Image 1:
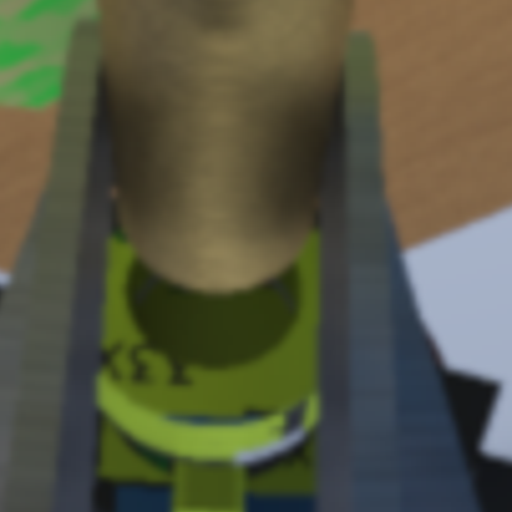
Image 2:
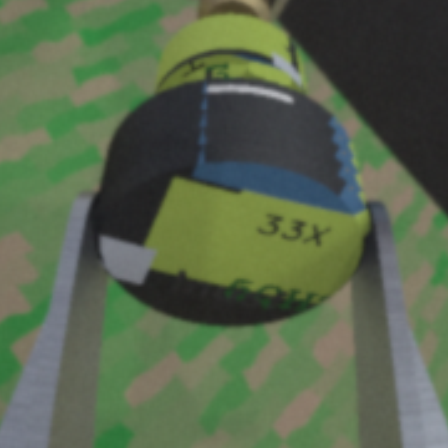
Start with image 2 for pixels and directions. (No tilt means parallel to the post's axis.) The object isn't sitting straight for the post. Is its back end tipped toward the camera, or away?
Toward

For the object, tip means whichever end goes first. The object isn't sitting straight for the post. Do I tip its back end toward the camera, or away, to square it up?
Away
